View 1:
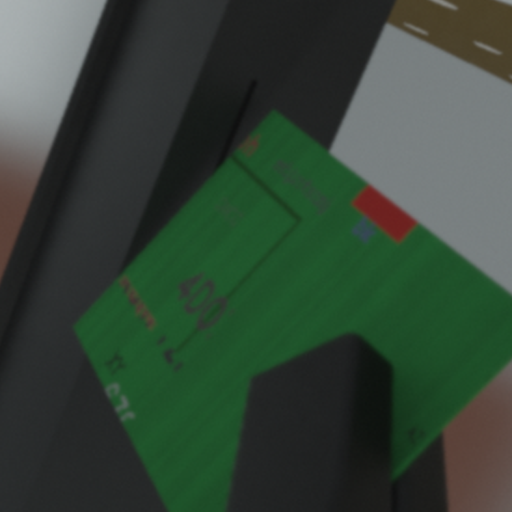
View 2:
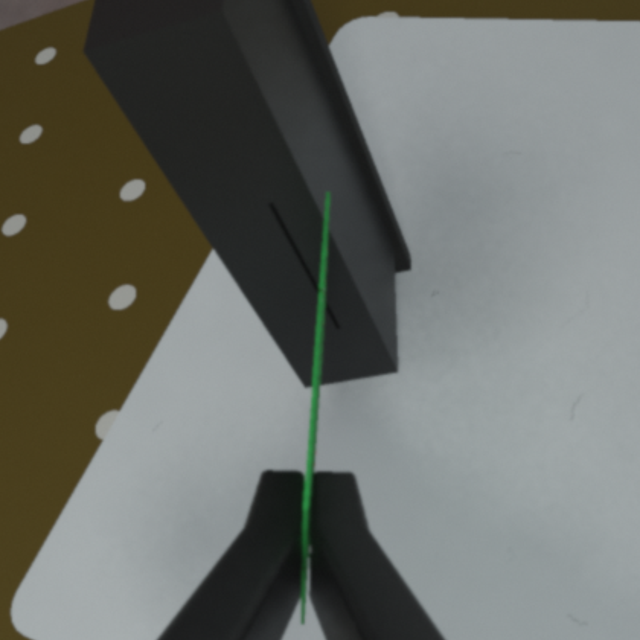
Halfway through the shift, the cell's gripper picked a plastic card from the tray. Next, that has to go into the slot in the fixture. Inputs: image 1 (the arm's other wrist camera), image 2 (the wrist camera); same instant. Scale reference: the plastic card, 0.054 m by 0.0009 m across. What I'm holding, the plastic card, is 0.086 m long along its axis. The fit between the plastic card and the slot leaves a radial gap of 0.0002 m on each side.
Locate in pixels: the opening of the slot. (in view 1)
(197, 218)
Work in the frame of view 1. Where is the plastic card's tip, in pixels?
(173, 220)
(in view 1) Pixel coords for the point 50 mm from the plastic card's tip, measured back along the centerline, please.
(276, 346)
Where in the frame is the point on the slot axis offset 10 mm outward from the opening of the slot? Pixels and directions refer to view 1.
(216, 234)
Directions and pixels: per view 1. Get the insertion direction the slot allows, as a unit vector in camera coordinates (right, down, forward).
[-0.38, -0.39, 0.84]
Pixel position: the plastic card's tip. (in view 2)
(324, 270)
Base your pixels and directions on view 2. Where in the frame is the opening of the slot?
(307, 271)
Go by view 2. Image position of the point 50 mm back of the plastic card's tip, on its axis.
(313, 428)
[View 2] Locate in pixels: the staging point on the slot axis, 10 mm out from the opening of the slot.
(306, 301)
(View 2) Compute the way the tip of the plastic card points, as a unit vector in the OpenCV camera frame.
[0.05, -0.80, 0.60]
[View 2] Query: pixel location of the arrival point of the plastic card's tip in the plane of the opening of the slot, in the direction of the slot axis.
(325, 263)
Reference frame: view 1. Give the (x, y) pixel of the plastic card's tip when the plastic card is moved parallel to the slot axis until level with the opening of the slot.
(169, 217)
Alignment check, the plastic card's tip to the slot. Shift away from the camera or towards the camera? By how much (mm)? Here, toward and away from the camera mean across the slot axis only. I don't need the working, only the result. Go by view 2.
away, 3.3 mm
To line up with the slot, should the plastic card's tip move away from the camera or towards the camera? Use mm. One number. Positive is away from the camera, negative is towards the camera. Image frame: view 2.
3.3
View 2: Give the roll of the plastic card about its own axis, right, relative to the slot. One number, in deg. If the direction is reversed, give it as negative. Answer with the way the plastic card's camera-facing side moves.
20.1
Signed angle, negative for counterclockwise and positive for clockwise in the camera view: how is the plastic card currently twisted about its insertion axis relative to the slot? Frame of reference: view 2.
20.1°
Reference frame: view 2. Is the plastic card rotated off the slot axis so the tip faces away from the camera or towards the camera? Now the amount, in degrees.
away, 4.5°
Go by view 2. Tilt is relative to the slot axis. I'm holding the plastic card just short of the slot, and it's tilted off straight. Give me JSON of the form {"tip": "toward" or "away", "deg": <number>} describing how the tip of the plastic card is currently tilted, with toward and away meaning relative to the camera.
{"tip": "away", "deg": 4.5}
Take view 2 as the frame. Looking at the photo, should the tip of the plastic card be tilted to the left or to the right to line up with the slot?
To the left.
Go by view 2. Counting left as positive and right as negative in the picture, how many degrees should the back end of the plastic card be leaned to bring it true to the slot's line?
-2.3°
